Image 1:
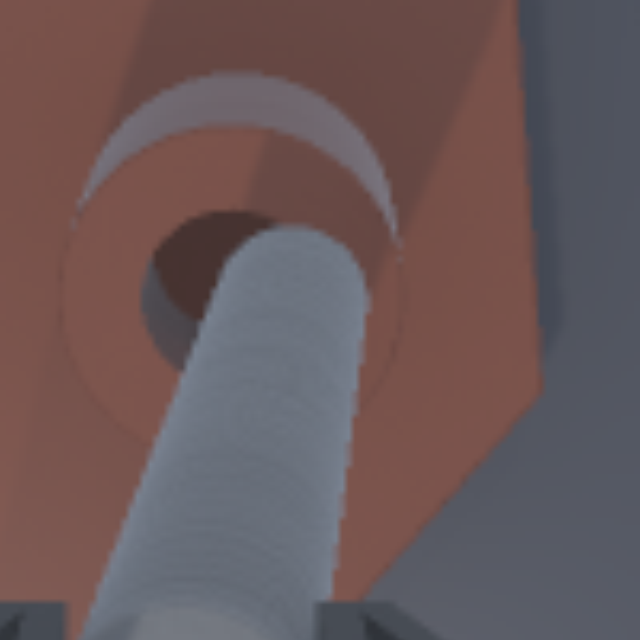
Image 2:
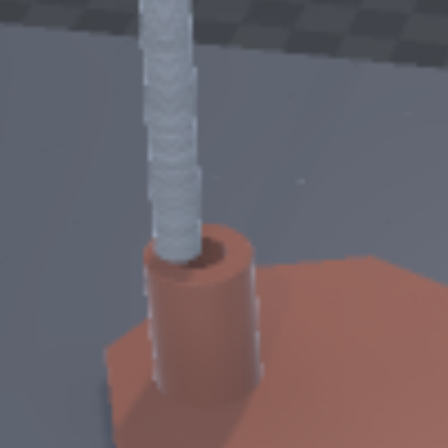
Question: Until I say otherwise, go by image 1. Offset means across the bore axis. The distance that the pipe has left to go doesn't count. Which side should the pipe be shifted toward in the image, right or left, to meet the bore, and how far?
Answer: Left, 5 mm
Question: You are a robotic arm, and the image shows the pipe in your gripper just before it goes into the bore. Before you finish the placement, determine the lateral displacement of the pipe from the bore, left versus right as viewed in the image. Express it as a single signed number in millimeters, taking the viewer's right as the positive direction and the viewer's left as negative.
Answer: +5 mm
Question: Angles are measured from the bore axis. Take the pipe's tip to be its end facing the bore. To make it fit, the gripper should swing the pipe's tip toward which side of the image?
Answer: Left
